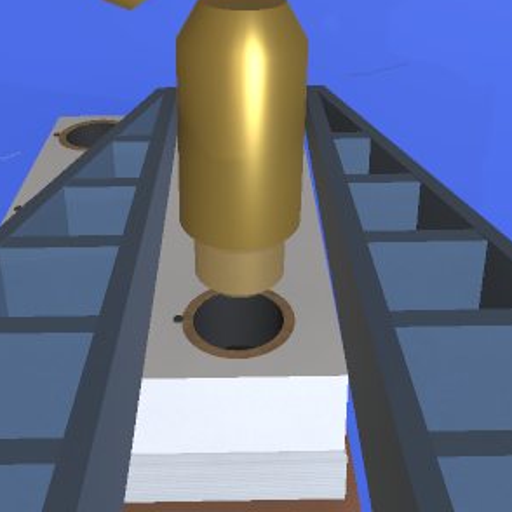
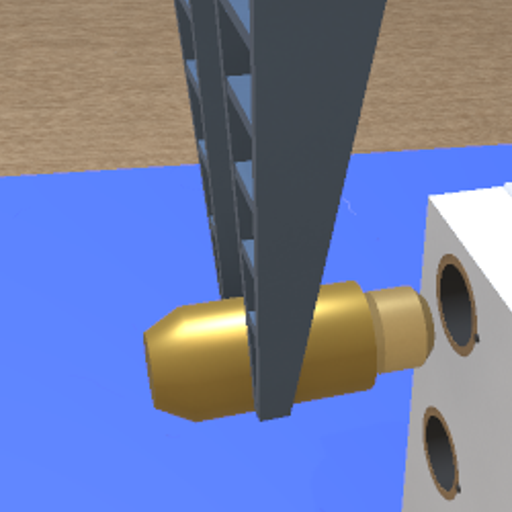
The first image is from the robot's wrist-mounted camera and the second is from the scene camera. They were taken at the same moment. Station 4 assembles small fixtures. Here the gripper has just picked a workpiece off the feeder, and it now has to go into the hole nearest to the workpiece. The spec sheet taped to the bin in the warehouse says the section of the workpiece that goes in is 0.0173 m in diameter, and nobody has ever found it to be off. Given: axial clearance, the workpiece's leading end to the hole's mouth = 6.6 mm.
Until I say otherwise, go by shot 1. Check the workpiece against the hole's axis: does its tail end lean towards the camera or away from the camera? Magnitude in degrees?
0°
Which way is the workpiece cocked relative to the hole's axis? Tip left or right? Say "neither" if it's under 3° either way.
neither
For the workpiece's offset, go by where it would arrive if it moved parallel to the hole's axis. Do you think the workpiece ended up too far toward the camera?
No
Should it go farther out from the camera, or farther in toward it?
Farther in toward the camera, 3.8 mm.
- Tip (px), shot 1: (239, 278)
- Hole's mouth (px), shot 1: (238, 319)
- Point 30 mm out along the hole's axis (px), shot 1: (235, 182)
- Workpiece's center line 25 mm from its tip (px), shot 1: (240, 164)
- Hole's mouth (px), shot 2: (455, 305)
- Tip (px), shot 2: (424, 324)
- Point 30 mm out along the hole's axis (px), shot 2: (317, 329)
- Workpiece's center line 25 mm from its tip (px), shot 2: (307, 343)
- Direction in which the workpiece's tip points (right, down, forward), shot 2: [0.93, -0.13, 0.35]
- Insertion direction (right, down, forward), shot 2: [0.92, -0.14, 0.38]
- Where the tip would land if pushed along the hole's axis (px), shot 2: (453, 318)
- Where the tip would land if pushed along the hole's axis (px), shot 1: (239, 306)
